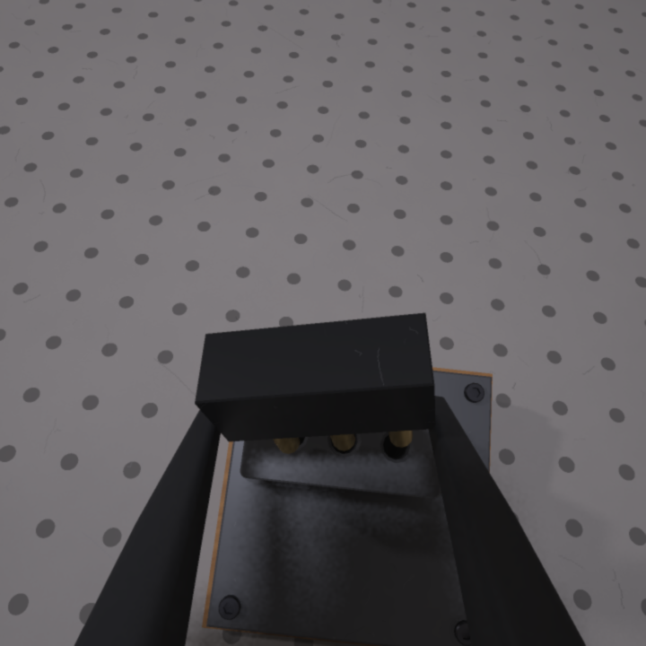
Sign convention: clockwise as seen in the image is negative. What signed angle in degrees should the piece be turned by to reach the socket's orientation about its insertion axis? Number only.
-7.2

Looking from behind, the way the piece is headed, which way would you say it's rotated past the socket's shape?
Counterclockwise.

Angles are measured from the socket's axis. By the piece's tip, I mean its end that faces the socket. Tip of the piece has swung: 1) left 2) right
2

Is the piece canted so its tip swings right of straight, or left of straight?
Right

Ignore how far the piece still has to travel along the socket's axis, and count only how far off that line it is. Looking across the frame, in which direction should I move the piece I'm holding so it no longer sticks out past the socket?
To the right.

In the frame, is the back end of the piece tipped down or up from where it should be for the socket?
up

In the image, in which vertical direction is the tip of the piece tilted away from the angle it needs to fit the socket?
Down
